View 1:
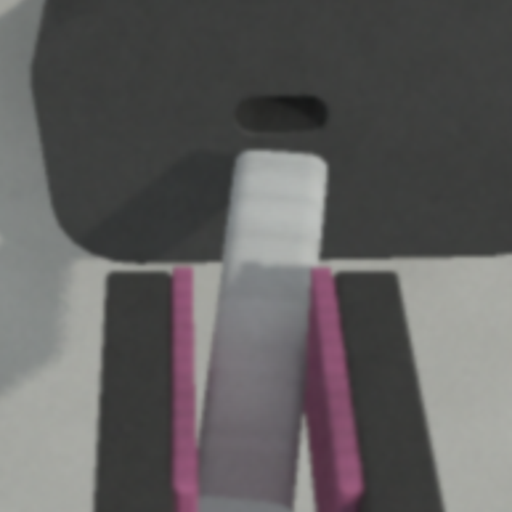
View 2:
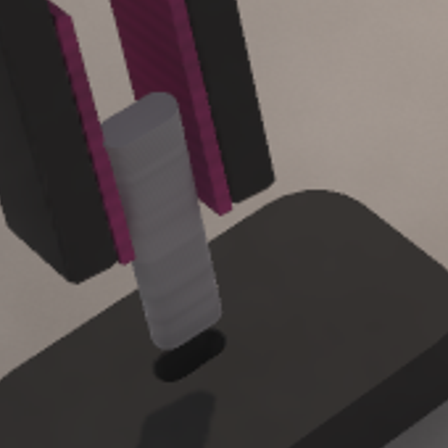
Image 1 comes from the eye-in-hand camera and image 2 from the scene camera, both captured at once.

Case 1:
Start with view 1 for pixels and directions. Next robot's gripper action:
Tilt the grasped part's back end 4° right and 10° closer to the camera, pivoting on its leading end. Roll it 4° counterclockwise, as seen from its back end. Shift the grasped part 1.6 mm closer to the camera. Then push it straight in.
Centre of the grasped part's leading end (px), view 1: (281, 166)
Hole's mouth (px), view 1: (281, 115)
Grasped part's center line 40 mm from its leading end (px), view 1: (247, 452)
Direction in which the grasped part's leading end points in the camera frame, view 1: [0.12, -0.82, 0.56]
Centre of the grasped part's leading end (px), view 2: (186, 323)
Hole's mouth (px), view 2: (189, 354)
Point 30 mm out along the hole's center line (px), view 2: (151, 205)
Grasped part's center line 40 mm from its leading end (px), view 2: (146, 153)
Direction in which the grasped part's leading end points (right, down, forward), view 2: [-0.02, 0.52, 0.85]
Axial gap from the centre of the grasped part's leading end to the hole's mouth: 7.8 mm
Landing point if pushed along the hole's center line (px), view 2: (196, 360)
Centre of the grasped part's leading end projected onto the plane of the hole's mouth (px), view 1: (282, 126)
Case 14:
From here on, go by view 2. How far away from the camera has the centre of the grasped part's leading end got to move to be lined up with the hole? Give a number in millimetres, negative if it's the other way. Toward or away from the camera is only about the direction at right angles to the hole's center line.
1.4
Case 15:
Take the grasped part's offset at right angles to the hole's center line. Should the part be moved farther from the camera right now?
Yes
